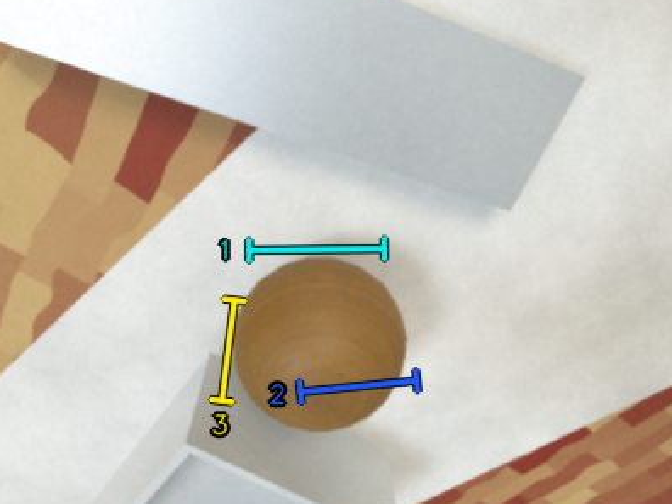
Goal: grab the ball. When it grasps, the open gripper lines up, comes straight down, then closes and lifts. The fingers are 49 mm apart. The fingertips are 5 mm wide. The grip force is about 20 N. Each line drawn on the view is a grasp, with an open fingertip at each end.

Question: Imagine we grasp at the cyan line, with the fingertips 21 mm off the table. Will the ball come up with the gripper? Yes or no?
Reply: No
